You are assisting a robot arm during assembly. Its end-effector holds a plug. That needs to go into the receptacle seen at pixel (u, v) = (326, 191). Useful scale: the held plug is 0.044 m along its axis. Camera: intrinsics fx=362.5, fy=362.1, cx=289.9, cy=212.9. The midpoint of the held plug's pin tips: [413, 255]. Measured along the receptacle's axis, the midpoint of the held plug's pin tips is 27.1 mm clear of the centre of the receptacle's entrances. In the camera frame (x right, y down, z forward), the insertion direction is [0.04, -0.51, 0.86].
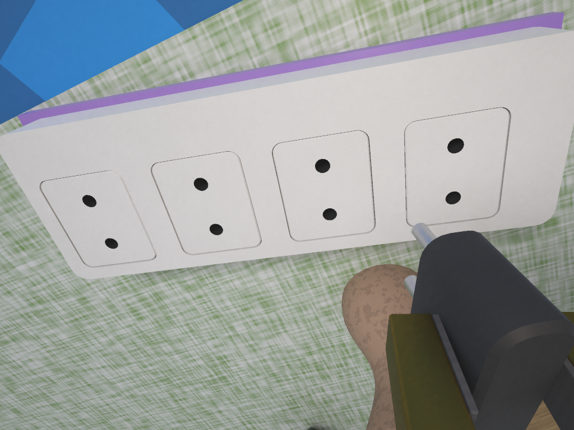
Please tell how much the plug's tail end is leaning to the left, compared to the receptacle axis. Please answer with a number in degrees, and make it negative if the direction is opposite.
-9.9

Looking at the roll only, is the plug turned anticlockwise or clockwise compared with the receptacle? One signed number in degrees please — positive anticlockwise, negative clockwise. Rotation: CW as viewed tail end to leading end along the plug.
-6.9

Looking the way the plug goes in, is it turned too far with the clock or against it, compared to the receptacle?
With it

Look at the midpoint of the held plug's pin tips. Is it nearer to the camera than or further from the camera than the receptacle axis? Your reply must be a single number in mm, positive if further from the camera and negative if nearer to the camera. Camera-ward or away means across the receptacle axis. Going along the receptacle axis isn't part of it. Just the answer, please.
14

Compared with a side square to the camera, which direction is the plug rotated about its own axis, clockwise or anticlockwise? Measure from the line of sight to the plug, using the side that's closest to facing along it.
clockwise

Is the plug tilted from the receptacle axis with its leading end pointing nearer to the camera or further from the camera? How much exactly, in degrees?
5.2° nearer

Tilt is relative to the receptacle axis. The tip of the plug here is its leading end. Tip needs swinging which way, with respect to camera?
Away from the camera.

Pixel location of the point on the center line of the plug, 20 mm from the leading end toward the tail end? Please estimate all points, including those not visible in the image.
[449, 306]

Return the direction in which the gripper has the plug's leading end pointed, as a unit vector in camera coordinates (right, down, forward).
[-0.15, -0.53, 0.84]

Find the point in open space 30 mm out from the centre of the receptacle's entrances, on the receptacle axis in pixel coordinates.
[330, 240]

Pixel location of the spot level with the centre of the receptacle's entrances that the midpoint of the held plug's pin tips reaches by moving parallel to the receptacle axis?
[394, 208]

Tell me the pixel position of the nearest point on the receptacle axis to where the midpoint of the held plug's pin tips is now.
[330, 234]
